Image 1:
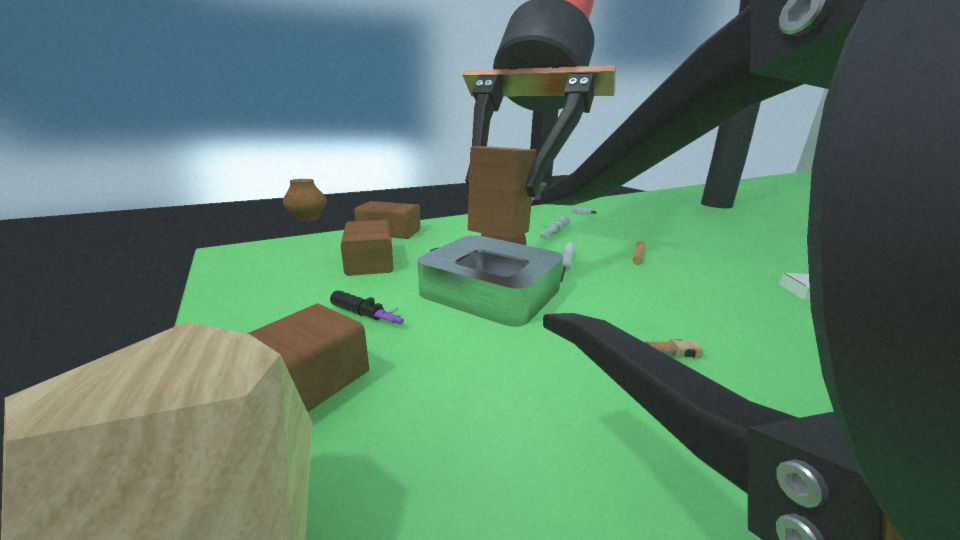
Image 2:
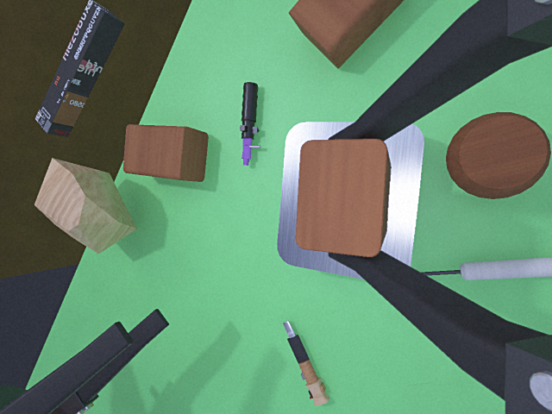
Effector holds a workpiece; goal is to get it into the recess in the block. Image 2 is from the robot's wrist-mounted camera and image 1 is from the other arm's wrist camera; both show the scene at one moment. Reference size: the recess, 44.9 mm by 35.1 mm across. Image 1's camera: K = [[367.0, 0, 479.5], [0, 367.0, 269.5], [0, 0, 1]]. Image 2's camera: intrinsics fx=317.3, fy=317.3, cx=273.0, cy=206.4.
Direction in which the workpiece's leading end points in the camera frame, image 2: [0.37, -0.02, 0.93]
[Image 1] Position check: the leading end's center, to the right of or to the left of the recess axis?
Right
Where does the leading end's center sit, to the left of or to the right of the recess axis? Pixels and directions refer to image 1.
Right
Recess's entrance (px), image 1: (492, 261)
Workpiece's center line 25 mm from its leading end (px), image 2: (352, 197)
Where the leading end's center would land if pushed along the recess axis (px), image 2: (363, 197)
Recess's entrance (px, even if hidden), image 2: (329, 205)
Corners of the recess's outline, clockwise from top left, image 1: (453, 262), (478, 249), (530, 261), (508, 277)
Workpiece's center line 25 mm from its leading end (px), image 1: (500, 197)
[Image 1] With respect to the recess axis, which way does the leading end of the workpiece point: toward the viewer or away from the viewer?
Toward
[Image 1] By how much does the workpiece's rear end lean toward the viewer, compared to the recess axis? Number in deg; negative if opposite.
-3
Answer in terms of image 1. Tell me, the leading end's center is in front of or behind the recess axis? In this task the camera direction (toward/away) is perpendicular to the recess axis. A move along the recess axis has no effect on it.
Behind
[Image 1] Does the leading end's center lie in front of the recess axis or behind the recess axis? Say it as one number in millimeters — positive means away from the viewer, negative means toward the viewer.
20.4
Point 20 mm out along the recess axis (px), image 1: (493, 235)
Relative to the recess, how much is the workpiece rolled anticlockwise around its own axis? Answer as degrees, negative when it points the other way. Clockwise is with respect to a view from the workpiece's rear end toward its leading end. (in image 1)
2
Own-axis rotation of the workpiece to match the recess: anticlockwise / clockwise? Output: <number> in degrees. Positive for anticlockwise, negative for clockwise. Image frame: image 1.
-2
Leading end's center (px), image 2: (358, 197)
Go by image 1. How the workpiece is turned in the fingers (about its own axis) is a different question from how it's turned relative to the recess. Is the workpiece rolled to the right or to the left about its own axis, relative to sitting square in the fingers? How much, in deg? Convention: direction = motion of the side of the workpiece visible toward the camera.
4 degrees left
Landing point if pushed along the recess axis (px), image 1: (497, 252)
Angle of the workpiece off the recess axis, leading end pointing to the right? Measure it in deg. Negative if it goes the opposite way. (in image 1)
-1
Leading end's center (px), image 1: (498, 230)
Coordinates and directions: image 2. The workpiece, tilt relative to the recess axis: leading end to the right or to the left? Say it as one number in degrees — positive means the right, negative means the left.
-3
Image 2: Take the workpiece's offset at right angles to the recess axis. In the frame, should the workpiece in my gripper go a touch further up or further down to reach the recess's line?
down
